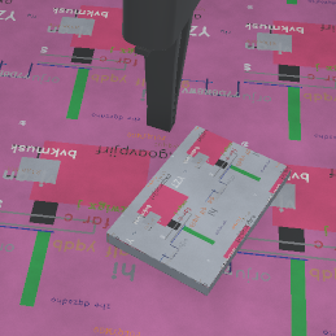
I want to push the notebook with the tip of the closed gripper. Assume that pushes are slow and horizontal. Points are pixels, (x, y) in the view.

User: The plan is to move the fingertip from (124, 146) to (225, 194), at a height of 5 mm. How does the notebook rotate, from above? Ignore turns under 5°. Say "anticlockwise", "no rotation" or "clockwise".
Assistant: clockwise
